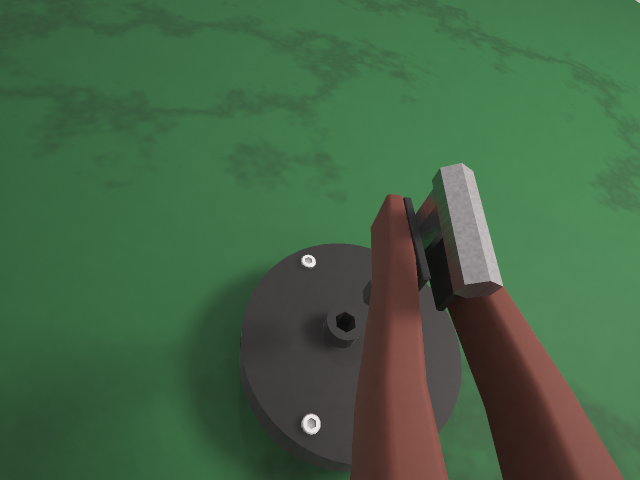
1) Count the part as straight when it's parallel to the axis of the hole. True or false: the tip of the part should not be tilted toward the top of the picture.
True

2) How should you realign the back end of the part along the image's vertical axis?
Tilt it up

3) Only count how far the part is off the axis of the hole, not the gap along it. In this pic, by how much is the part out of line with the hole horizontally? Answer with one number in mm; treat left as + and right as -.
-4 mm

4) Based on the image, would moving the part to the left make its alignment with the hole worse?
No

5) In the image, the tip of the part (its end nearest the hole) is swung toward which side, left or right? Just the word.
right
